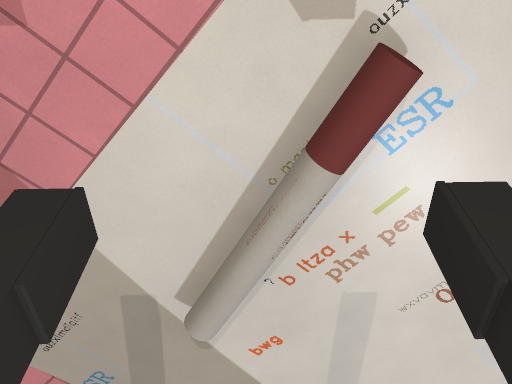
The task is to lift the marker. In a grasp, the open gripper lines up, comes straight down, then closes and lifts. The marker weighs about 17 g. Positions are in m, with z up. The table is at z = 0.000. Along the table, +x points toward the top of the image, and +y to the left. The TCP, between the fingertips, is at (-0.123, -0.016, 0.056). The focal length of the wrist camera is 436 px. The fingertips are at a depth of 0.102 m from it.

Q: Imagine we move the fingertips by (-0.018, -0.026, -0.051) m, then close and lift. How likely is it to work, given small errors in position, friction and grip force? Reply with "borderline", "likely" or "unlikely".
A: likely

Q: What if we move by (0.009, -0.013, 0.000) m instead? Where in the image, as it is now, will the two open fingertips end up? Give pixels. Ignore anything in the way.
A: (140, 180) and (495, 174)

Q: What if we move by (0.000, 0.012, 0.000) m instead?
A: (39, 213) and (375, 207)

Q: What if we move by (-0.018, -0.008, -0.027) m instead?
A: (157, 208) and (412, 204)

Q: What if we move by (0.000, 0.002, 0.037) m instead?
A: (7, 348) and (488, 342)

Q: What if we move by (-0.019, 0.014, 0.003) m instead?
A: (49, 279) and (359, 275)

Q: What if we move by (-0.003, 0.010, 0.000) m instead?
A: (52, 223) and (381, 218)
